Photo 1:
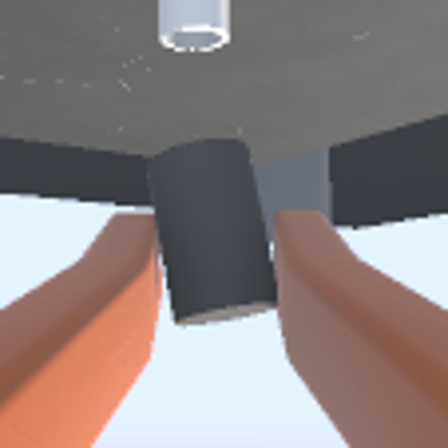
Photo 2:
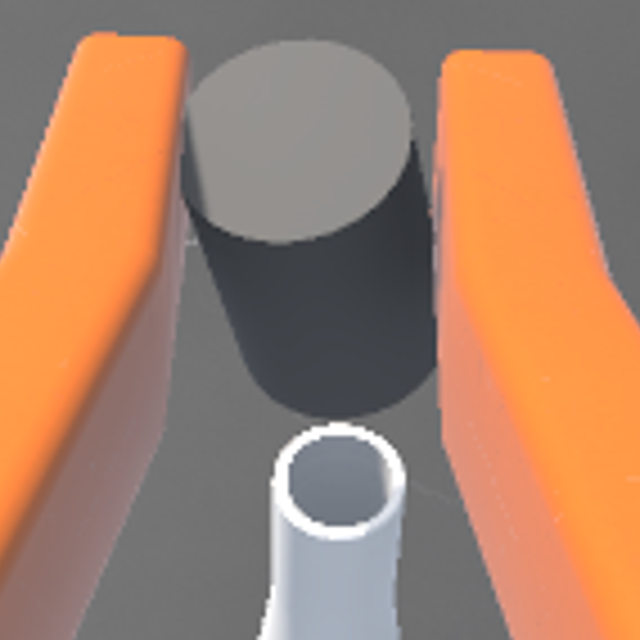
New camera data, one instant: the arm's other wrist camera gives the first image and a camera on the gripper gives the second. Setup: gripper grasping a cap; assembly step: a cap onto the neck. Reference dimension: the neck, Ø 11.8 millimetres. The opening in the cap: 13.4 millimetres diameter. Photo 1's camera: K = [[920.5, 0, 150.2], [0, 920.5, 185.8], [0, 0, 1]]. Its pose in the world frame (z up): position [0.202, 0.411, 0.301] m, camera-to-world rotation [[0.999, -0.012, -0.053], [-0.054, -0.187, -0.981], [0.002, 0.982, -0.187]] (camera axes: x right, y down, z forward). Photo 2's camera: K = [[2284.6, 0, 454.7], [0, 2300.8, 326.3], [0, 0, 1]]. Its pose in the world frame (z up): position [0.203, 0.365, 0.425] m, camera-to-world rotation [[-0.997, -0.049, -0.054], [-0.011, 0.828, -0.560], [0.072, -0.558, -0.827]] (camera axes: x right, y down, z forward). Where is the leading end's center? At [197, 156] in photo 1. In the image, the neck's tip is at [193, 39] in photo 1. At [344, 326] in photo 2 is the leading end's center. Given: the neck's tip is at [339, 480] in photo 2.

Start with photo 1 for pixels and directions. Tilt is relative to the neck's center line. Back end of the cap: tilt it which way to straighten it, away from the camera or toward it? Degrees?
Away from the camera, 4°

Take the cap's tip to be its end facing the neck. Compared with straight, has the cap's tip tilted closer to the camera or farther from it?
Farther from the camera.

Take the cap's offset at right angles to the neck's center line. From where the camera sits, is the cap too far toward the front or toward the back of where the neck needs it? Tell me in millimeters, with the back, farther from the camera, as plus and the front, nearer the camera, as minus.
+3.3 mm

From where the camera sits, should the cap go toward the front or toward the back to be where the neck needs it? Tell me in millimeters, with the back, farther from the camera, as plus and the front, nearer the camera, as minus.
-3.3 mm

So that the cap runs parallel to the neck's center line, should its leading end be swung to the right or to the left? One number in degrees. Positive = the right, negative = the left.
10

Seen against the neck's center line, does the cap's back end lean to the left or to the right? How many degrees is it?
10 degrees right

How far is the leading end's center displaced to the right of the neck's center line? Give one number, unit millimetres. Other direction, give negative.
0.3
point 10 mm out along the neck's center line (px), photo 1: [194, 96]
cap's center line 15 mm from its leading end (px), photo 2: [317, 228]
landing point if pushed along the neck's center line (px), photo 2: [337, 448]
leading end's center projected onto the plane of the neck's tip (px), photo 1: [195, 45]

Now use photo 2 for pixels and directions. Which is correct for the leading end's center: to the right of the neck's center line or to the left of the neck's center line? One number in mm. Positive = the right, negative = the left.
-0.3
